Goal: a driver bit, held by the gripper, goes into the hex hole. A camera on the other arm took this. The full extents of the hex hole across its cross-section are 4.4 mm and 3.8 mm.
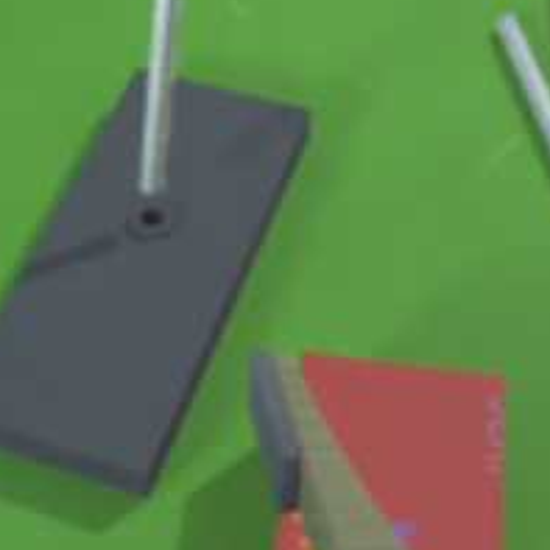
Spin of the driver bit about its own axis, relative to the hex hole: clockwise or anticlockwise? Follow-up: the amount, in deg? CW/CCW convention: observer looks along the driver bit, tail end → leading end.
Hard to tell from this view: somewhere between 46° clockwise and 9° clockwise. A closer look or another angle would help.
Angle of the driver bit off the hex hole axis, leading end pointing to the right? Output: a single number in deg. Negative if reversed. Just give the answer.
-8
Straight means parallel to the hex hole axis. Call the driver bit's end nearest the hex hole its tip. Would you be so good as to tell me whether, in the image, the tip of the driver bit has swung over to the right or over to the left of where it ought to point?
It has swung 8° over to the left.
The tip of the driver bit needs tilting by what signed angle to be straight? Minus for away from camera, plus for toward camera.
-17°
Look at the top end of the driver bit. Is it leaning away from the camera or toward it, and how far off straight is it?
Away from the camera, 17 degrees
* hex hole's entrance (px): x=152, y=217
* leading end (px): x=151, y=189
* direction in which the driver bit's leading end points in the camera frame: [-0.06, 0.80, 0.60]
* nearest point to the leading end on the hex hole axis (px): x=150, y=192
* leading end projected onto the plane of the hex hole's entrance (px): x=153, y=213
